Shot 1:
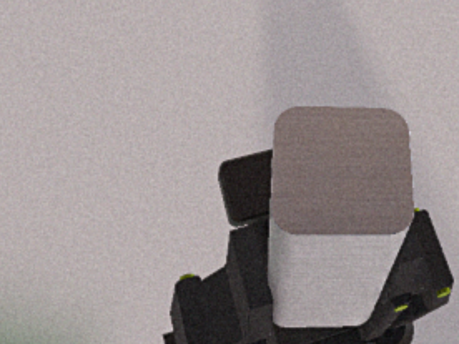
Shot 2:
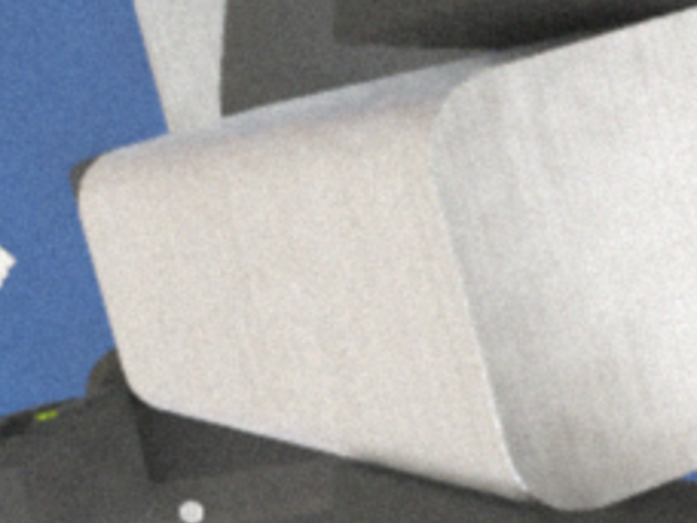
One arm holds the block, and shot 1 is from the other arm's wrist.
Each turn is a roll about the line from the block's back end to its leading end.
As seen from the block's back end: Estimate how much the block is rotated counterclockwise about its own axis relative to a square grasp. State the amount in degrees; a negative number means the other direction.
+17

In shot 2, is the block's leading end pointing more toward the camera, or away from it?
away

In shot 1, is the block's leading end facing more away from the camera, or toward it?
toward

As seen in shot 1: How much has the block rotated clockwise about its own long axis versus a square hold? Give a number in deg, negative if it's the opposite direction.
+17

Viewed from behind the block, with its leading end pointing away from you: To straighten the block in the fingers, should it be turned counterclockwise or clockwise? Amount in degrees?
clockwise, 17 degrees
